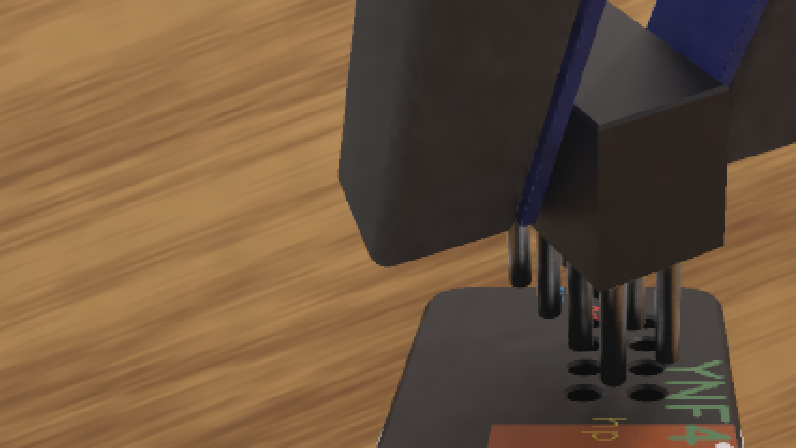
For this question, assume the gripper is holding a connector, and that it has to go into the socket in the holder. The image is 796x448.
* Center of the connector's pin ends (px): (591, 317)
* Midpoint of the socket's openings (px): (616, 355)
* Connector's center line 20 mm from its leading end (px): (588, 111)
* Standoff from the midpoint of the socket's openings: 4.0 mm
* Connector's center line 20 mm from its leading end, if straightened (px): (589, 84)
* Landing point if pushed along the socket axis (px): (591, 361)

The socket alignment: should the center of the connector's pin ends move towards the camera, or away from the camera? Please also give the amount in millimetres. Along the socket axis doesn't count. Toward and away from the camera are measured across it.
Away, 1.3 mm

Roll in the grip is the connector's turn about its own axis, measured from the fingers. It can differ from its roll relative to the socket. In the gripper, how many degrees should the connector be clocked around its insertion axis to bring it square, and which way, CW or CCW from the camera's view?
5° CW

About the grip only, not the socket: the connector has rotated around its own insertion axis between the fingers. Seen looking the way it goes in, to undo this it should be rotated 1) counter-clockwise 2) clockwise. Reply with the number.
2

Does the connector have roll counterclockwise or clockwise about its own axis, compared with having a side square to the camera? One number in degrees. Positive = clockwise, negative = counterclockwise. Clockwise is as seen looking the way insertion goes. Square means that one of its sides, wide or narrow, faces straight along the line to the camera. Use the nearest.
-31

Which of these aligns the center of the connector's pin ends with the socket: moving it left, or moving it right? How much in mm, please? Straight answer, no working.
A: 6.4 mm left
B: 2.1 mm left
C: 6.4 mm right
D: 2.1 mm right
D

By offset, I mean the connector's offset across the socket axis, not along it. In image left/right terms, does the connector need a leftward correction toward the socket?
No

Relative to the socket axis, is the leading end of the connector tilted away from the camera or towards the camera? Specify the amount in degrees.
Away, 16°

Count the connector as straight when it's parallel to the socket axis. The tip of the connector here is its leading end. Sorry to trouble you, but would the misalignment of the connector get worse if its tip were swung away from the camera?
Yes

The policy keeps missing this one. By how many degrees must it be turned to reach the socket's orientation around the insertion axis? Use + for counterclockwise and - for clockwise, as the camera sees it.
-32°
